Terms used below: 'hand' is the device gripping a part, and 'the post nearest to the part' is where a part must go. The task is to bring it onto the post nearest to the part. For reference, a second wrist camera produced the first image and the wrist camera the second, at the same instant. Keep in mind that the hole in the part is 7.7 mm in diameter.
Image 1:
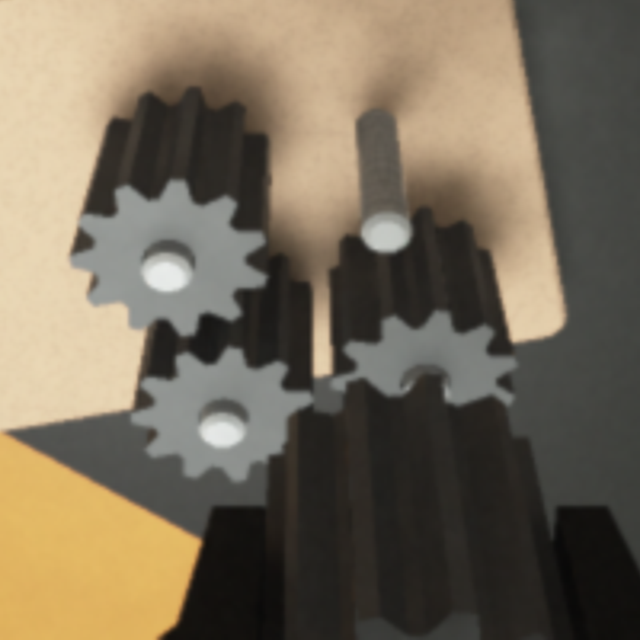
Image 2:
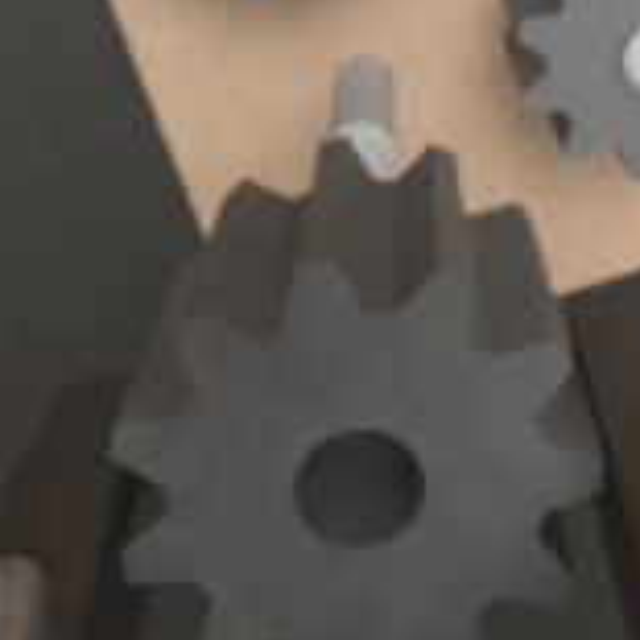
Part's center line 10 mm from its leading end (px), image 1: x=408, y=559
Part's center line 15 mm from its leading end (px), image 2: x=363, y=418
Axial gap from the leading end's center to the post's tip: 34.8 mm
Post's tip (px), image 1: x=387, y=236
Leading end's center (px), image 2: x=368, y=316
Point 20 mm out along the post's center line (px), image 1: x=399, y=352
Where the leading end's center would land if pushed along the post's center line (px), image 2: x=372, y=152
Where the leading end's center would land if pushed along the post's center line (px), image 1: x=378, y=239

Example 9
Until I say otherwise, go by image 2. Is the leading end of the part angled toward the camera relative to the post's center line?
No

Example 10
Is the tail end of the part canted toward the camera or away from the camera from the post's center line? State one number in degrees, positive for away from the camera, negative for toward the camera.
-3
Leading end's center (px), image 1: x=399, y=465
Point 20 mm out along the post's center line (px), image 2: x=357, y=241
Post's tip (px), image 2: x=361, y=157
